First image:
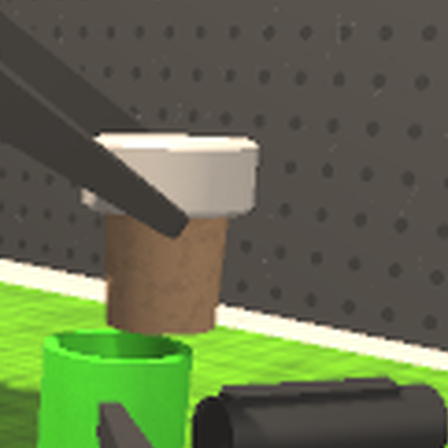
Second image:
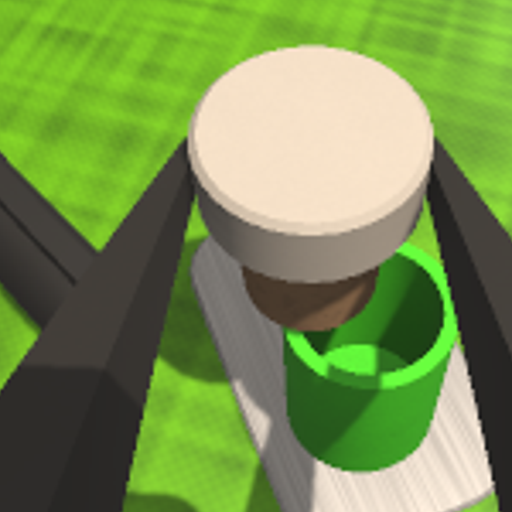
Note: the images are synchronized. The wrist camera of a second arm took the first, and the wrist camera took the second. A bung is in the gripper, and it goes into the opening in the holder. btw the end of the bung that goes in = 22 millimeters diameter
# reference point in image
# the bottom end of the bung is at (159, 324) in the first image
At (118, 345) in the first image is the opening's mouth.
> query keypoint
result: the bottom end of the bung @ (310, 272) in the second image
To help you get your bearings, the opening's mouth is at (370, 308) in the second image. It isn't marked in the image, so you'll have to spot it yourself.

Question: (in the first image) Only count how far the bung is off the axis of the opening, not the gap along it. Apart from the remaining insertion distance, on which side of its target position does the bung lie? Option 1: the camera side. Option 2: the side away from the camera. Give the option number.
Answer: 2

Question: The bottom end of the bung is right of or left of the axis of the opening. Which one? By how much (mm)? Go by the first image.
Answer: 7.4 mm right

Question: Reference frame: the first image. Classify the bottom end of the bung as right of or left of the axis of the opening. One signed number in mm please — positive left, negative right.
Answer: -7.4

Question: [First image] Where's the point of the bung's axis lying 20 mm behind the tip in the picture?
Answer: (166, 217)

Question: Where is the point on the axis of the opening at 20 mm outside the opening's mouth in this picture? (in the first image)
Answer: (126, 237)

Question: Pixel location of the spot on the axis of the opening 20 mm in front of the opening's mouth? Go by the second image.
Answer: (378, 233)

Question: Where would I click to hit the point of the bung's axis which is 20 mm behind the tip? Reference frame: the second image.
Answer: (310, 195)

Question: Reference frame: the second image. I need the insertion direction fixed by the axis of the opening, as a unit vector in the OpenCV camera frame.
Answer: [0.00, 0.64, 0.77]

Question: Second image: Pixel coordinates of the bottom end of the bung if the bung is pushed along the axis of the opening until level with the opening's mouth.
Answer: (310, 282)

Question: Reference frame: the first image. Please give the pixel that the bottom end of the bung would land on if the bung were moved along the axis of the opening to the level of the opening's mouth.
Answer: (158, 339)

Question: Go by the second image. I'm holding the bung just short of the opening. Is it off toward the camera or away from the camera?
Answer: It's off away from the camera.

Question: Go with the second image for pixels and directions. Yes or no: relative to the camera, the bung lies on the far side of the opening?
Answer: Yes
